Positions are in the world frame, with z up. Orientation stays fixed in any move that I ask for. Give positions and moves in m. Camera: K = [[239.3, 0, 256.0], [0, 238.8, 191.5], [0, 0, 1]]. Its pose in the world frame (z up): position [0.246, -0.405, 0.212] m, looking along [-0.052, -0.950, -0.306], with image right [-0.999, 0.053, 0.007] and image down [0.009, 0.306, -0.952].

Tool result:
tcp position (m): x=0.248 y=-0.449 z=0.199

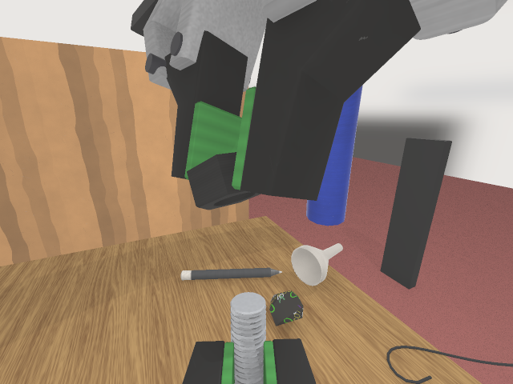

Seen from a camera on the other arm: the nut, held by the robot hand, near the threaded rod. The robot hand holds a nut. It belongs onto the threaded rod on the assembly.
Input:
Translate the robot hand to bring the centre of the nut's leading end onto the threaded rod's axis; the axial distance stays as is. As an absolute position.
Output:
x=0.246 y=-0.453 z=0.198
